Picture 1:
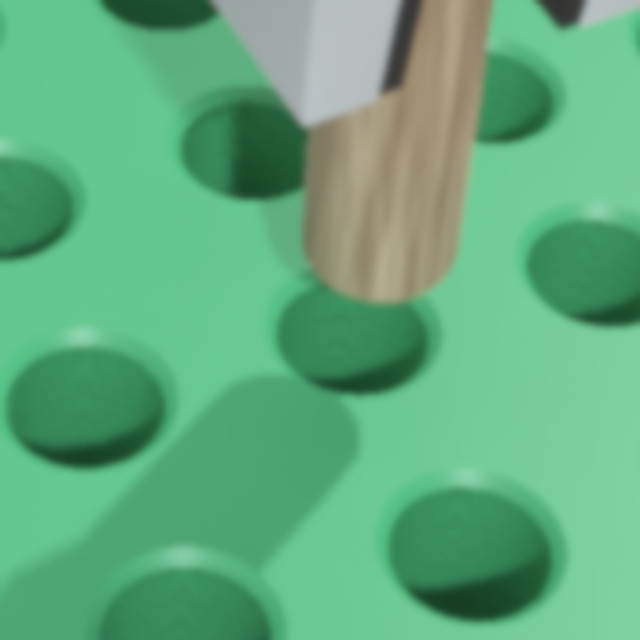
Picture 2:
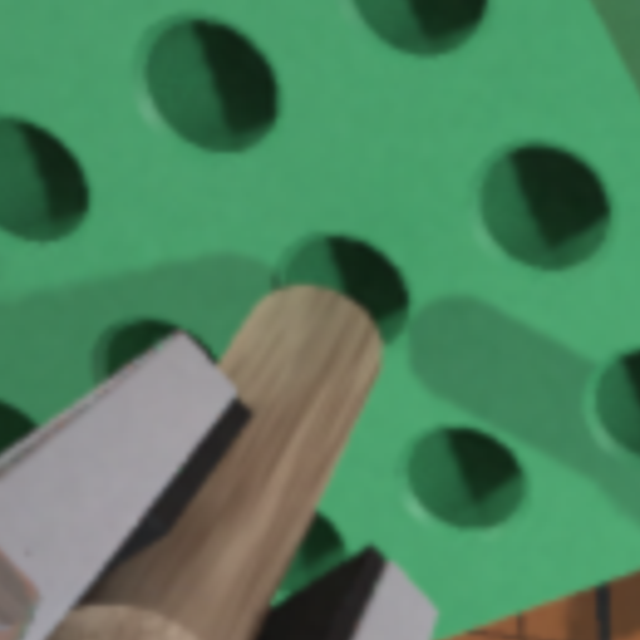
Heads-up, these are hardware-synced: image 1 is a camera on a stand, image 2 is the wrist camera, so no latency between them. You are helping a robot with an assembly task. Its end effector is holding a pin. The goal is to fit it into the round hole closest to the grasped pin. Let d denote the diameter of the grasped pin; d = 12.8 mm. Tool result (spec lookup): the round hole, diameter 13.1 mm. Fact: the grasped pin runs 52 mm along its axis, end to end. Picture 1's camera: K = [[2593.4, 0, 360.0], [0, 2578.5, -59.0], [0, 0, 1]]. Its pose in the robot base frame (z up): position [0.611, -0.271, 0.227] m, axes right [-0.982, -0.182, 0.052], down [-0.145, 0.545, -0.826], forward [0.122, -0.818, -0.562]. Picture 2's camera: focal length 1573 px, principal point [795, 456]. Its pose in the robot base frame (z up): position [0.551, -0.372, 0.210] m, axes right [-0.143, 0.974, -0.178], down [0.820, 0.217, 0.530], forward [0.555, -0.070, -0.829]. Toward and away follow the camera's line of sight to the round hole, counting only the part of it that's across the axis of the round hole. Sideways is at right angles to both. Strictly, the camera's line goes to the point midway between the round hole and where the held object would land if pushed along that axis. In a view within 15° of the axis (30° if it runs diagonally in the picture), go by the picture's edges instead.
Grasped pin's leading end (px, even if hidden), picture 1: [378, 252]
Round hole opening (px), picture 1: [353, 328]
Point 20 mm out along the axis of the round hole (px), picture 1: [376, 160]
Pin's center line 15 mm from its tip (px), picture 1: [391, 130]
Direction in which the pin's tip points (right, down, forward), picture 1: [-0.06, 0.71, 0.70]
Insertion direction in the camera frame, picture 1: [-0.09, 0.77, 0.63]
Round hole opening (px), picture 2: [343, 300]
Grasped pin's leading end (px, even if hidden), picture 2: [319, 338]
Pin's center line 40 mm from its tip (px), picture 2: [180, 588]
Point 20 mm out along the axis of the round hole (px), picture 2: [270, 391]
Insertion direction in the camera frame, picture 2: [0.09, -0.50, 0.86]
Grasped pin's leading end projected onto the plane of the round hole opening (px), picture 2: [357, 291]
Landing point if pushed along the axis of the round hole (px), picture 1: [365, 343]
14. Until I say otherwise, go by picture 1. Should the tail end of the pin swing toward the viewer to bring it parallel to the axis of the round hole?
No
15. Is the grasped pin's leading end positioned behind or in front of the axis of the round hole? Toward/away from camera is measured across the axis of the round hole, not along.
In front
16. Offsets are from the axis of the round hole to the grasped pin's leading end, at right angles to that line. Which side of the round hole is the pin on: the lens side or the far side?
the lens side
